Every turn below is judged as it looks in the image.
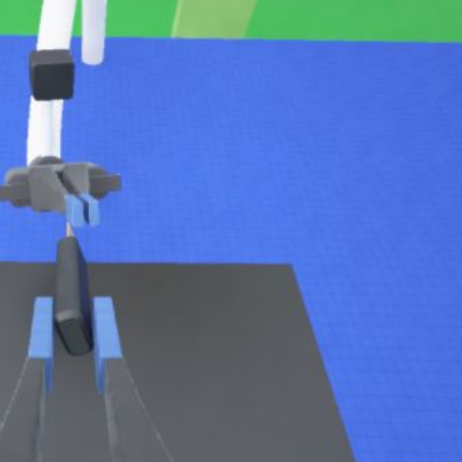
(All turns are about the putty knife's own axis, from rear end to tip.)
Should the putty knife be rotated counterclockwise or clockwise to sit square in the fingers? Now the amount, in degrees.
20.8° clockwise

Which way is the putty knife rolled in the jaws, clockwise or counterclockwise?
Counterclockwise
